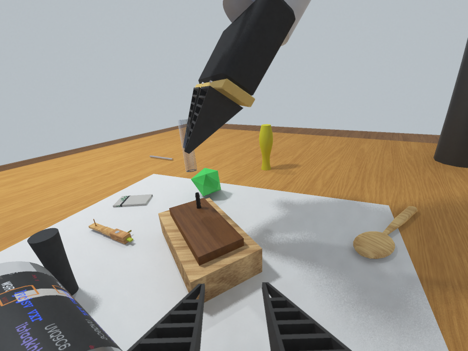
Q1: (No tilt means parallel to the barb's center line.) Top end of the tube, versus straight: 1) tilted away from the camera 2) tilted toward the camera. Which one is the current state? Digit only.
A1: 1
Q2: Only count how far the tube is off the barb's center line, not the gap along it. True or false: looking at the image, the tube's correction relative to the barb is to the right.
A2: True
